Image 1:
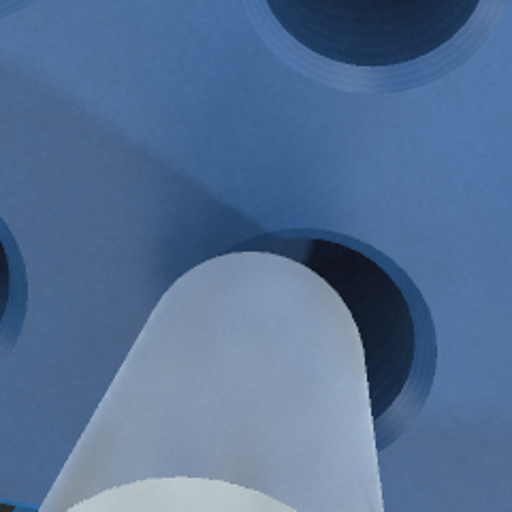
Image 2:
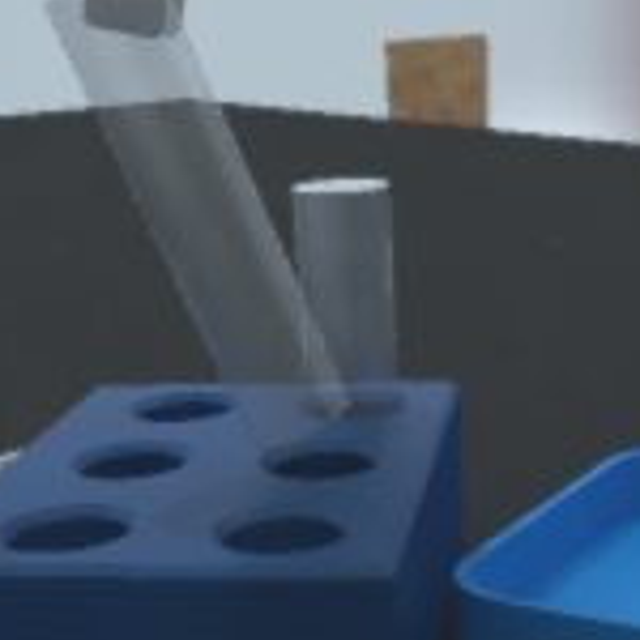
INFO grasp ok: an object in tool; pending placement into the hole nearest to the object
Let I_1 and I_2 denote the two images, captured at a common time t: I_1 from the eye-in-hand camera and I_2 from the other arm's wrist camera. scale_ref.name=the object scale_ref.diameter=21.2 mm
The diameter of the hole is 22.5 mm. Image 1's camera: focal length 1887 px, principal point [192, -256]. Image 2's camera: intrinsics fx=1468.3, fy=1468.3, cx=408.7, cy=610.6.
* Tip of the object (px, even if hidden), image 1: [252, 365]
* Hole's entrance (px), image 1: [302, 352]
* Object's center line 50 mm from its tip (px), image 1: [225, 499]
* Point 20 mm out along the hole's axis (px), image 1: [309, 468]
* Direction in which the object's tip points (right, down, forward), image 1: [0.07, 0.14, 0.99]
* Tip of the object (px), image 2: [302, 426]
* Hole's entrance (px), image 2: [322, 458]
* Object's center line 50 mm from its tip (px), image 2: [195, 192]
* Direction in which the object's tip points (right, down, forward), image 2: [0.37, 0.83, 0.42]
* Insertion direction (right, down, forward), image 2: [0.04, 0.92, 0.40]
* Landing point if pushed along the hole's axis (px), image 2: [305, 467]
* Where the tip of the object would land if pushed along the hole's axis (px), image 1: [251, 320]

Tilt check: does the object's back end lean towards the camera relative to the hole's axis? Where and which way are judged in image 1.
Yes

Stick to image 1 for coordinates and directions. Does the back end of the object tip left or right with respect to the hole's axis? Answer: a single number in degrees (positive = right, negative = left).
-2

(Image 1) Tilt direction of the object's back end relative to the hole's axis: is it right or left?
Left

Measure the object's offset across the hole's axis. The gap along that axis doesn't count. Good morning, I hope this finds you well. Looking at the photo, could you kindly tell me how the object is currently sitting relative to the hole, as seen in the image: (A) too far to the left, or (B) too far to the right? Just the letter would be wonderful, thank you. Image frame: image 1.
A

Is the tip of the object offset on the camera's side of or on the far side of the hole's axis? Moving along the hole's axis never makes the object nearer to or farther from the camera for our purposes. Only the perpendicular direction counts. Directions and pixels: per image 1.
Camera's side

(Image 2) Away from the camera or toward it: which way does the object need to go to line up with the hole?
away

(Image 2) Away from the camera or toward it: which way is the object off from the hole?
toward
